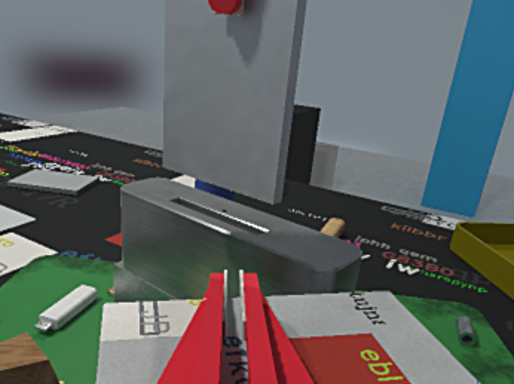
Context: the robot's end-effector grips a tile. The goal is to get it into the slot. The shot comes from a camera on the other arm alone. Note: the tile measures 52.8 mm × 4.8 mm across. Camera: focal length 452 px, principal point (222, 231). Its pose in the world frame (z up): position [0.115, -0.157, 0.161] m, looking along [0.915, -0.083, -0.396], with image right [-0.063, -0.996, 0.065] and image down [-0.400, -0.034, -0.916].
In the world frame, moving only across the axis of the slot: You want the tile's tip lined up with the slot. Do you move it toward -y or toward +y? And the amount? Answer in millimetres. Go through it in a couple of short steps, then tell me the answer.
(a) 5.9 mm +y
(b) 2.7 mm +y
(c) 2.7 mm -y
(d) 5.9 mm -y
Move to the right ≈ -0.1 mm, along [-0.07, -1.00, 0.00]
Move further from the camera ≈ 39.7 mm, along [1.00, -0.07, 0.00]
y: -0.1 × -1.0 + 39.7 × -0.07 = -2.7 mm
=> c
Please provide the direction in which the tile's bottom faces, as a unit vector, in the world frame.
[0.00, 0.00, -1.00]
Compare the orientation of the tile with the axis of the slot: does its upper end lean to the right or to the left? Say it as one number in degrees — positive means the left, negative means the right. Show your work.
Bottom at (217, 183)
50 mm back along its center line: (226, 31)
If it were straight, that would be at (226, 31)
The difference has a component of 0.4 px to the right
At about 3.18 px/mm, that's 0.4 / 3.18 = 0.1 mm
Its upper end leans asin(0.1 / 50) = 0° that way
=> 0
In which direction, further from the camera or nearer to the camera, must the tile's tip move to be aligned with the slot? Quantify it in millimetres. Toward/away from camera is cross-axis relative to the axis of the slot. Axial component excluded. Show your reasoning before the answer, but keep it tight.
Bottom at (217, 183), slot at (215, 214)
Gap along the axis ≈ 27.5 mm
Pushed straight in, it lands at (212, 251)
Its miss has a component of 37.2 px nearer to the camera
Scale that way ≈ 0.94 px/mm
Offset = 37.2 / 0.94 = 39.6 mm
=> further, 39.6 mm
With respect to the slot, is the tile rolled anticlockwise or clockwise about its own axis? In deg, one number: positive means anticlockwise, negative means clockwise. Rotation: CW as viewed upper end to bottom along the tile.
0
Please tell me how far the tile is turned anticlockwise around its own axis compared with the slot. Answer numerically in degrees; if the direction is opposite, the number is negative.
0
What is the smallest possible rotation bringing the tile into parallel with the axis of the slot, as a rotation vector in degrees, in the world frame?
[0, 0, 0]
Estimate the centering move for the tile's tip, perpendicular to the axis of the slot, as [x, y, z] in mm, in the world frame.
[39.6, -2.7, 0.0]
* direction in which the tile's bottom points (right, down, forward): [-0.07, 0.91, 0.40]
